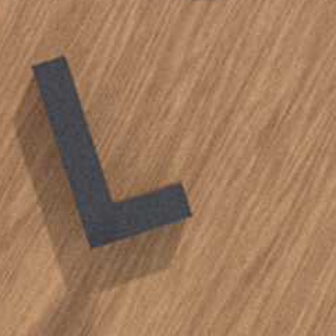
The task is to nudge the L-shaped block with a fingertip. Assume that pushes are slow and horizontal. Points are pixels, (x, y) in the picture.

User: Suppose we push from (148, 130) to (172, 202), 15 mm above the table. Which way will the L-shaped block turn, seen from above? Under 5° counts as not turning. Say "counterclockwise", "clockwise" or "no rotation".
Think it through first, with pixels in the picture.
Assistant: In the picture, it goes mostly down.
The center of mass is at (98, 167).
The push's line passes right of the center of mass.
Pushing down, right of the center of mass, turns it clockwise.
Answer: clockwise
